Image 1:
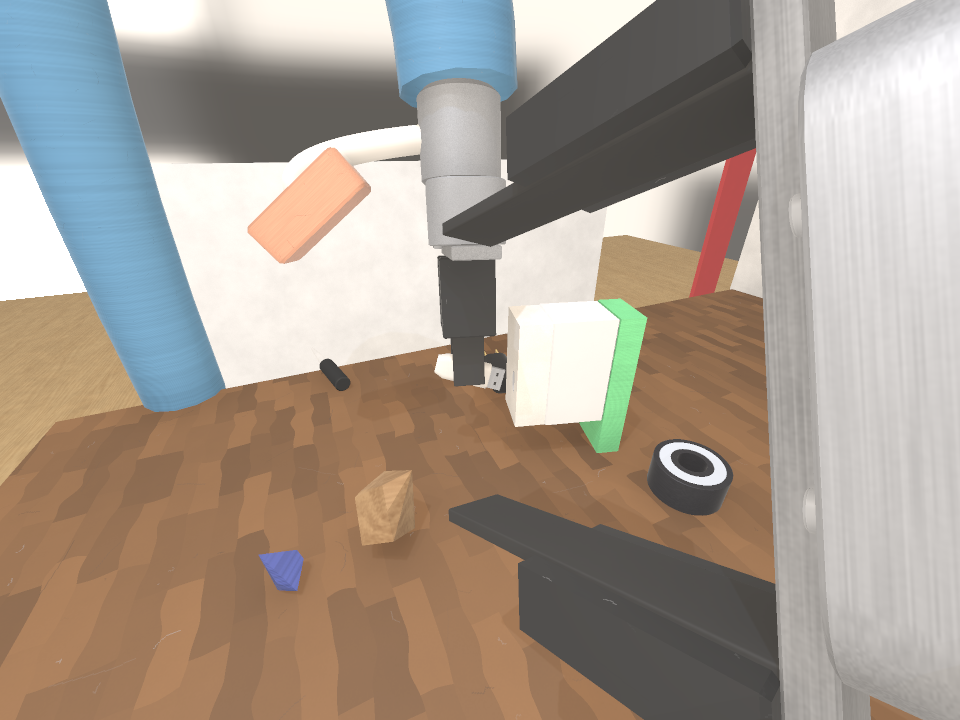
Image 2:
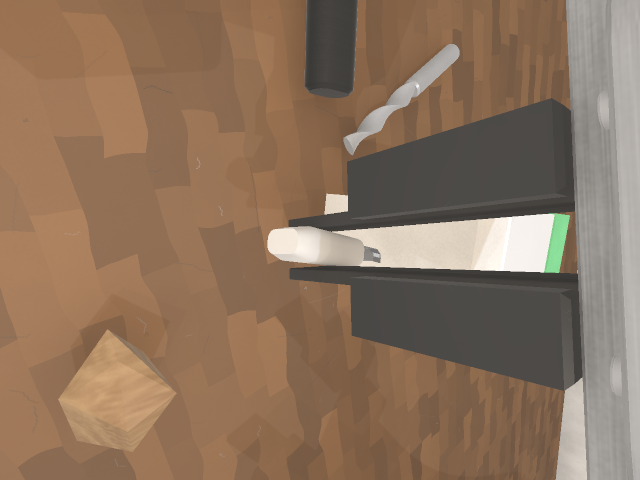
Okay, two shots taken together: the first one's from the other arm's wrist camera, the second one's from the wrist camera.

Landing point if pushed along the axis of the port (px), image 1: [513, 378]
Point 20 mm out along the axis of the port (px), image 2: [329, 254]
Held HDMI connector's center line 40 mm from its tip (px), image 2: [290, 242]

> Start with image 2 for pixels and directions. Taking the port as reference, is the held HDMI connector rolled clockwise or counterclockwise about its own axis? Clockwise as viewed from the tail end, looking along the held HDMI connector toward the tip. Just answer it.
Counterclockwise
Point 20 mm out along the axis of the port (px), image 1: [483, 383]

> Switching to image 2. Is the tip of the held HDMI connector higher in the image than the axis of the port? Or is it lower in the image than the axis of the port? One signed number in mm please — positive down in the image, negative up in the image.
0.5

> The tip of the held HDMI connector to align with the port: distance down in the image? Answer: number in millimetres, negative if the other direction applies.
-0.5

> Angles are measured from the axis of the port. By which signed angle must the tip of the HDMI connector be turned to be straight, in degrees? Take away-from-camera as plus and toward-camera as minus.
-17°
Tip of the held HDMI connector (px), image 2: [357, 254]
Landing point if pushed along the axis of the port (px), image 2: [370, 254]

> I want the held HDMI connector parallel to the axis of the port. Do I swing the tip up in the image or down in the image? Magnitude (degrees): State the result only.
Up, 6°

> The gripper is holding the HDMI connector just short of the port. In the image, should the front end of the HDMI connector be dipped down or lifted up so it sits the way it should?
up
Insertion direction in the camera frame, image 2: [0.78, 0.00, 0.62]
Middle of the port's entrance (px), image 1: [513, 380]
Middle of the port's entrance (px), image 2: [367, 253]
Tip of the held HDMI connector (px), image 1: [502, 379]
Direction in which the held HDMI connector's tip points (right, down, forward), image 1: [0.97, 0.24, 0.09]
